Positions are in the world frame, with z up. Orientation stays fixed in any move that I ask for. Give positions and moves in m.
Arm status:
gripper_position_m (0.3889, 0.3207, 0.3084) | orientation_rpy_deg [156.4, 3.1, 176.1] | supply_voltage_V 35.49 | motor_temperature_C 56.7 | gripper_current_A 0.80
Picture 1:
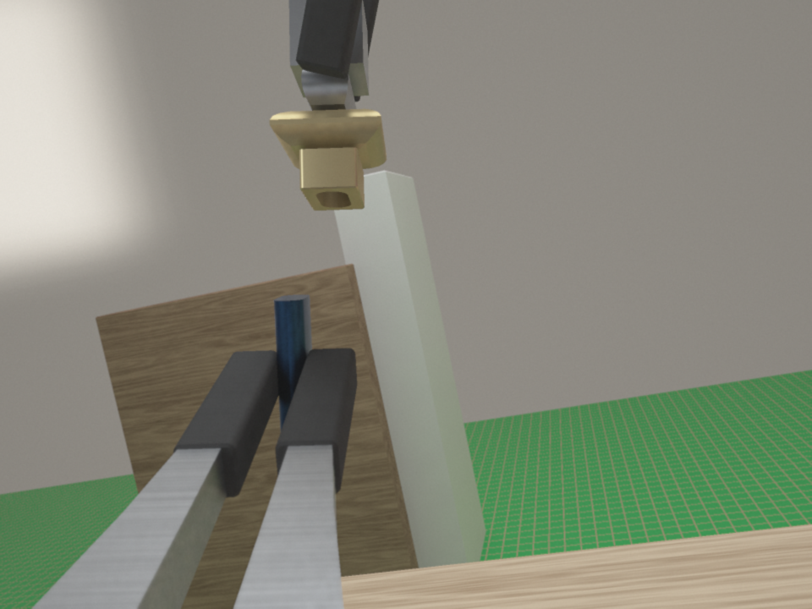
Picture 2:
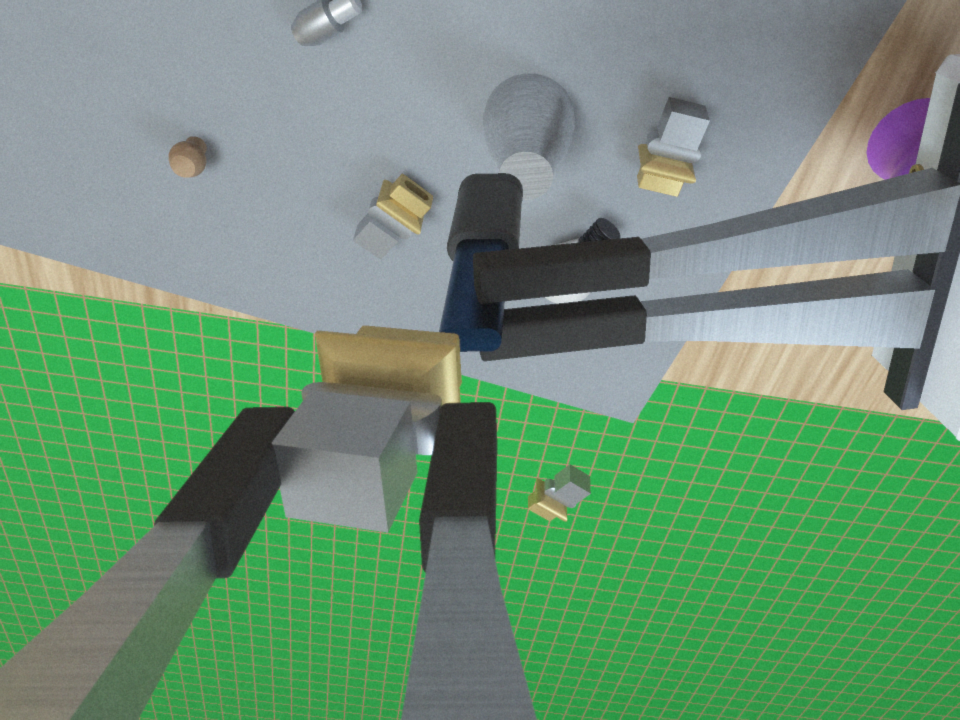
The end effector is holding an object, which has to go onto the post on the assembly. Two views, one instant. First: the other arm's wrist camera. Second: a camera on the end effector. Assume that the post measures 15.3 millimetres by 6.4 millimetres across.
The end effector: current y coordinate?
0.3207 m

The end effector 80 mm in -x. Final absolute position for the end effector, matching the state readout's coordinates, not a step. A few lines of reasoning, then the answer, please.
Now at (0.3889, 0.3207, 0.3084)
Move by (-0.0800, 0.0000, 0.0000)
x: 0.3889 - 0.0800 = 0.3089
y: 0.3207 + 0.0000 = 0.3207
z: 0.3084 + 0.0000 = 0.3084
Final answer: (0.3089, 0.3207, 0.3084)
